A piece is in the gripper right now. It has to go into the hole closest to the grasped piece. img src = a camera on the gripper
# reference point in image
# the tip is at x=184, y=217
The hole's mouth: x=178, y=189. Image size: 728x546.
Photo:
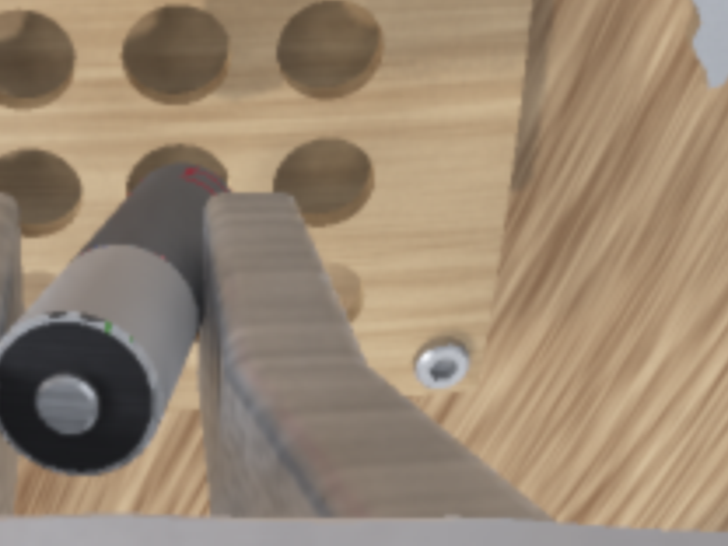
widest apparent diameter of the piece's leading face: 108 px
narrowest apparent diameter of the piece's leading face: 103 px
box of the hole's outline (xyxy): [126, 144, 230, 233]
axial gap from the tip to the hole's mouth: 13.4 mm
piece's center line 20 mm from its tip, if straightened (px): x=197, y=351
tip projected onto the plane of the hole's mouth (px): x=176, y=147
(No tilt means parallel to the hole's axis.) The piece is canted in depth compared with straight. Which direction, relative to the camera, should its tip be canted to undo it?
Toward the camera
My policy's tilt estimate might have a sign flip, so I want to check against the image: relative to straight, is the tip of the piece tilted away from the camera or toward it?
The tip is tilted away from the camera.
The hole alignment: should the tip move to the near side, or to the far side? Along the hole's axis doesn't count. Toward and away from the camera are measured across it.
far side
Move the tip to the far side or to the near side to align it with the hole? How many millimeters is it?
5.1 mm to the far side
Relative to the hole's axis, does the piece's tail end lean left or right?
left
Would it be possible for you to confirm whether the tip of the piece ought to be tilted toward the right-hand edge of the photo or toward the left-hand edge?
It ought to be tilted toward the left-hand edge.
